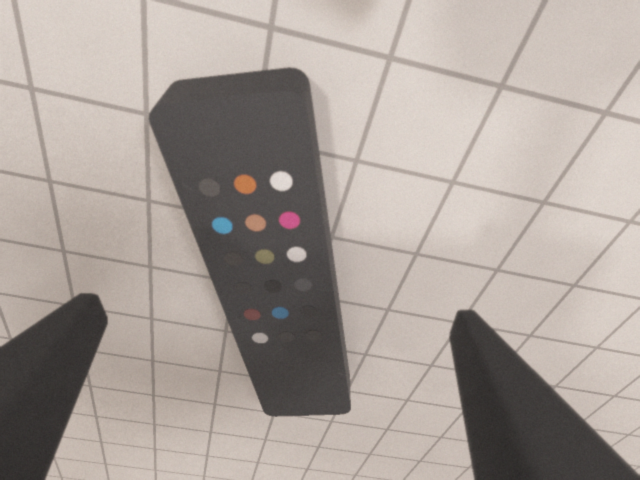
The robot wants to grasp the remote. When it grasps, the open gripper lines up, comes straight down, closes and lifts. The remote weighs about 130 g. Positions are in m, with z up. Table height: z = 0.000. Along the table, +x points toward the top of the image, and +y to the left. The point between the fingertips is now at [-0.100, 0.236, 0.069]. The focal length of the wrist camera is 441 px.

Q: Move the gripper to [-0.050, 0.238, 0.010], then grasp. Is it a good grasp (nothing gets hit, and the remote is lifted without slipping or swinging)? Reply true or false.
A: false

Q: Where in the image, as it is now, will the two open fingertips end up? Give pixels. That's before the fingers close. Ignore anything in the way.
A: [125, 20] and [438, 32]

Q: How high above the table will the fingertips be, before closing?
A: 0.010 m
